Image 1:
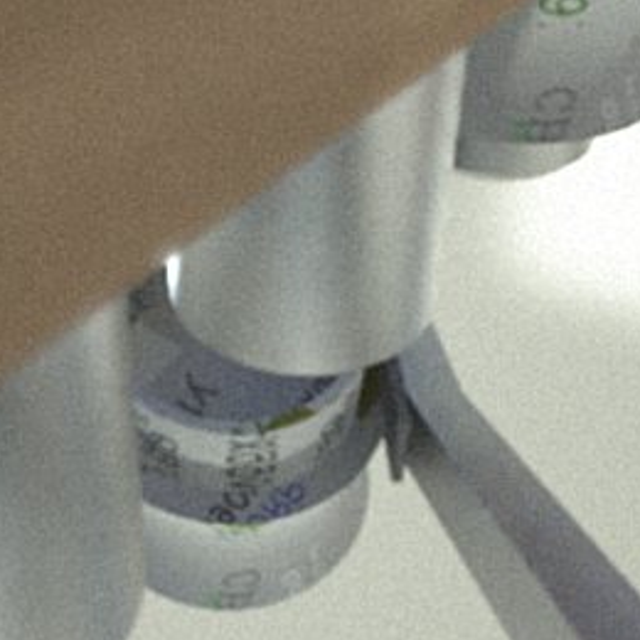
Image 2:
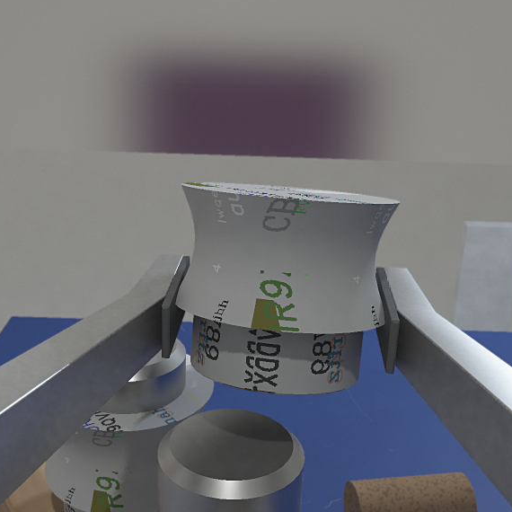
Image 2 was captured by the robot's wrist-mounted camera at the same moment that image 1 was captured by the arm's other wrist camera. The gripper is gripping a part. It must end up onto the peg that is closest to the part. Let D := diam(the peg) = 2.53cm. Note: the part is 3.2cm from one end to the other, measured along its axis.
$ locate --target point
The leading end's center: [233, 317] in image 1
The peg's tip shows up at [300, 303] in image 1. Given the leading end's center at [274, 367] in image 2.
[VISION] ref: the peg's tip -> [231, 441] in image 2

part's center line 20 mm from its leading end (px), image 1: [228, 421]
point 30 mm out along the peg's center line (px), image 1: [292, 513]
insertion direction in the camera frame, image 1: [-0.01, -0.84, -0.54]
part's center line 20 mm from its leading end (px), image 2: [283, 257]
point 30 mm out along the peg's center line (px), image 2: [237, 279]
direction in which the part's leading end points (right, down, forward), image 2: [-0.08, 0.99, 0.13]
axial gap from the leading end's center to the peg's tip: 9.5 mm
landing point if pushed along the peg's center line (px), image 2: [271, 413]
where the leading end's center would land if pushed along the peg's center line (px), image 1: [233, 246]

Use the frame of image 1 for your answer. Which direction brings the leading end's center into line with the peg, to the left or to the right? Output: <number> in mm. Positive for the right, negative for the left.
7.0

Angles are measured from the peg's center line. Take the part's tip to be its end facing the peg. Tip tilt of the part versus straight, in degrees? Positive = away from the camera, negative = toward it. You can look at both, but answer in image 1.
-12°

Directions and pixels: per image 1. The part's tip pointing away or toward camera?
toward

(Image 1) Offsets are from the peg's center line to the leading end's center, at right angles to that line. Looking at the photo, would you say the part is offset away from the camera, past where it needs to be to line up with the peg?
Yes

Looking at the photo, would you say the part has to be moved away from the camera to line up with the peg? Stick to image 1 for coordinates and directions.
No
